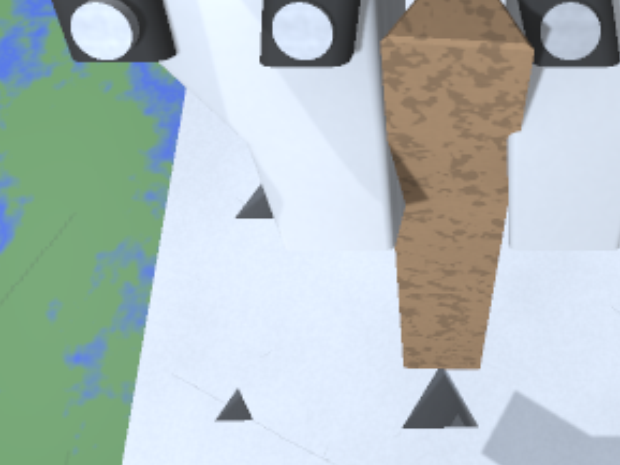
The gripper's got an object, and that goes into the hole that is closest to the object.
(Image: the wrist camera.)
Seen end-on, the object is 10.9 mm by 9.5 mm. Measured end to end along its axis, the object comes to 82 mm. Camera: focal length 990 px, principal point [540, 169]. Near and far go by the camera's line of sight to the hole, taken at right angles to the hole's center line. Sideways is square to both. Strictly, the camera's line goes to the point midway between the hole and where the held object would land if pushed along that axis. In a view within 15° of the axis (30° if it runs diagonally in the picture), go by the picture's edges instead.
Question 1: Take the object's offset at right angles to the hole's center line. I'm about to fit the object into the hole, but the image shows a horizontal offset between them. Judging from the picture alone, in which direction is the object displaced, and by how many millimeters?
Right, 3 mm.

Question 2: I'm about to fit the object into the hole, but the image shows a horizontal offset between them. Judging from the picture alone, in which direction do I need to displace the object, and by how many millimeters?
Left, 3 mm.

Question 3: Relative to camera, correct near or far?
Near

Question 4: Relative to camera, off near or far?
Far

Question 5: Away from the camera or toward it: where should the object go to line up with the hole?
Toward it

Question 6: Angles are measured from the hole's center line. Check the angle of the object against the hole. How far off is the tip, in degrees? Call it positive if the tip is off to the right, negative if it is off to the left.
-5.6°
